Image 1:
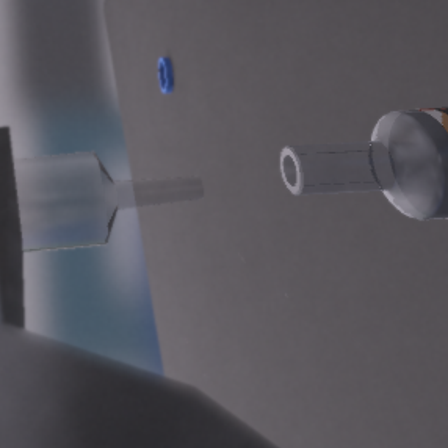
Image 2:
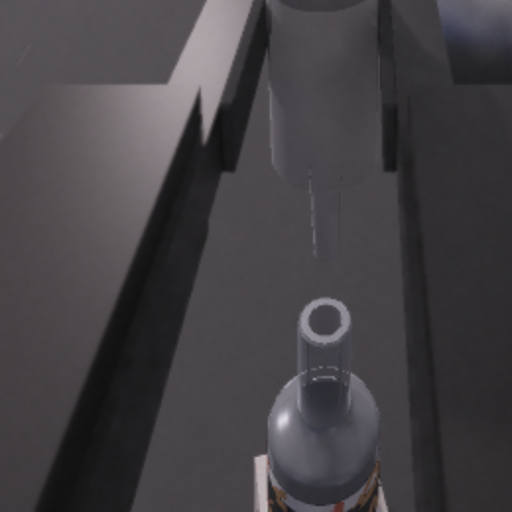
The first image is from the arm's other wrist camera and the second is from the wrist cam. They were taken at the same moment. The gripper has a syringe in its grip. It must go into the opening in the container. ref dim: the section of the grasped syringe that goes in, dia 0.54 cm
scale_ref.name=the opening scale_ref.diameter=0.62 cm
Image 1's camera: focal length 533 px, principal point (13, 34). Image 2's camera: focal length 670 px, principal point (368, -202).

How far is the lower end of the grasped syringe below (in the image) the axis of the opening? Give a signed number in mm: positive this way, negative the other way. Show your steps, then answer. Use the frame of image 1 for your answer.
Tip at (200, 187), opening at (289, 170)
Gap along the axis ≈ 19.3 mm
Pushed straight in, it lands at (303, 181)
Its miss has a component of 12.2 px toward the bottom of the picture
Scale that way ≈ 5.39 px/mm
Offset = 12.2 / 5.39 = 2.3 mm
Final answer: +2.3
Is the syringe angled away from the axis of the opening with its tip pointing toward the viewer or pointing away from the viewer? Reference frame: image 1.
Away
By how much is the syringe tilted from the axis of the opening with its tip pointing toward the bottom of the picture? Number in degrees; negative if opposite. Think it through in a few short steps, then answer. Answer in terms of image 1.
Tip at (200, 187)
30 mm back along its center line: (44, 202)
If it were straight, that would be at (44, 195)
The difference has a component of 6.6 px toward the bottom of the picture
At about 5.37 px/mm, that's 6.6 / 5.37 = 1.2 mm
Its rear end leans asin(1.2 / 30) = 2° that way, so its tip points toward the top of the picture
Final answer: -2
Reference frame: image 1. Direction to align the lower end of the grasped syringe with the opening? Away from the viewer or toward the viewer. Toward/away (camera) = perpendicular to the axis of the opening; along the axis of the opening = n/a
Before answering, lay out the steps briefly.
Image 1: tip at (200, 187), opening at (289, 170)
Image 2: tip at (326, 251), opening at (325, 319)
Let g be the gap along the axis, d the offset away from image 1's camera, and s the offset downward in image 1
s ≈ 2.3 mm
In image 1 it looks 16.0 mm out along the axis: 0.93 g + 0.37 d = 16.0
In image 2 it looks 0.2 mm across the axis (right is positive): -0.43 d - 0.9 s = 0.2
Solving: g = 19.3 mm, d = -5.3 mm
Final answer: Away
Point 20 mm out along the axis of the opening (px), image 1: (188, 175)
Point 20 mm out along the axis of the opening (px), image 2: (326, 221)
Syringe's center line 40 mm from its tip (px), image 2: (323, 35)
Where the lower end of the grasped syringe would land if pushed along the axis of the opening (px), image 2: (325, 350)
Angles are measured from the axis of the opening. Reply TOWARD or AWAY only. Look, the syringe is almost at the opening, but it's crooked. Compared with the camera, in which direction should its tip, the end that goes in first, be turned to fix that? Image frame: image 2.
TOWARD
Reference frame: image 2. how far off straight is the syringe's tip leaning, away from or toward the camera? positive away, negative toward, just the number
+3°
